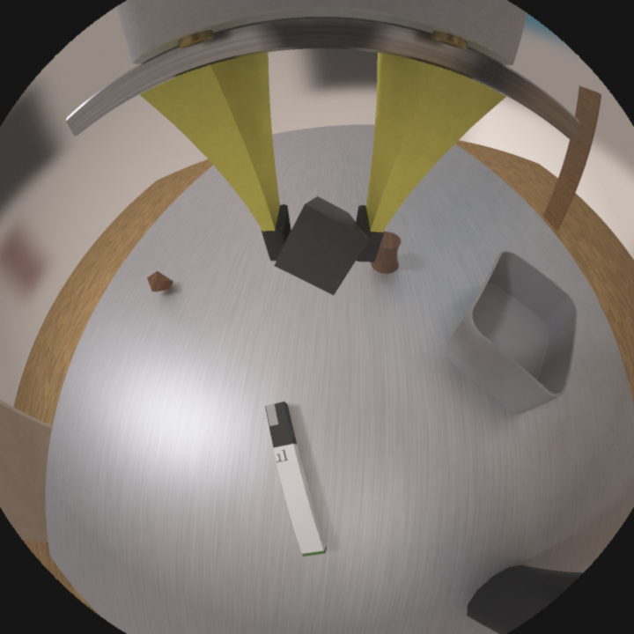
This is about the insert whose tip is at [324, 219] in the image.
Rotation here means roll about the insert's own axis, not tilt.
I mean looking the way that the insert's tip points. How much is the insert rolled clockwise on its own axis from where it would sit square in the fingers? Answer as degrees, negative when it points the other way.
28
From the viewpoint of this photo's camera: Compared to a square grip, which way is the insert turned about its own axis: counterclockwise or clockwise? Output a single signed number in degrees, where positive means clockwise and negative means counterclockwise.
28
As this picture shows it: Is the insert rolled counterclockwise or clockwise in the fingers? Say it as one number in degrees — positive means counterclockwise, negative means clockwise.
-28
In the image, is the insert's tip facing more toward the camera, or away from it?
Away
